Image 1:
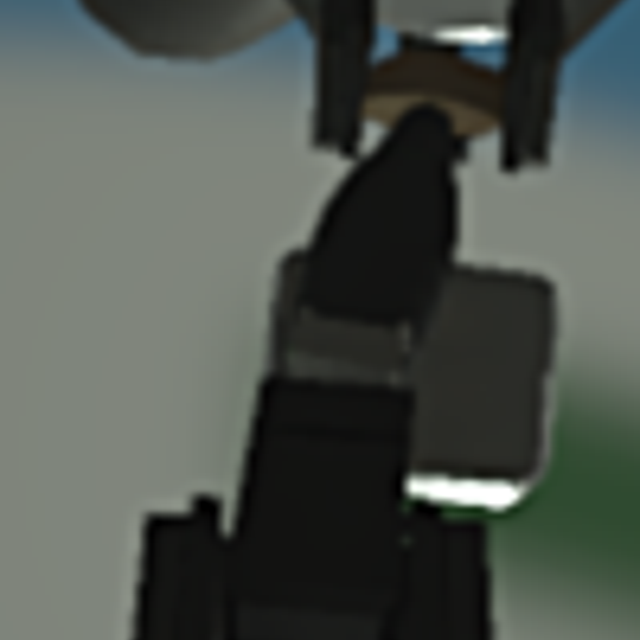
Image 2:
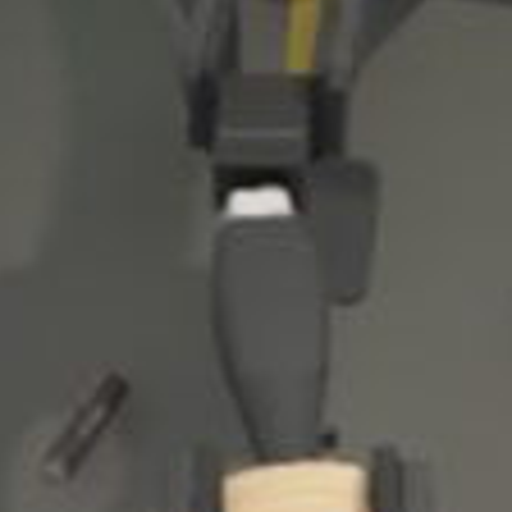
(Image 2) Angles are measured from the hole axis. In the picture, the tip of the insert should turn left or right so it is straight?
right
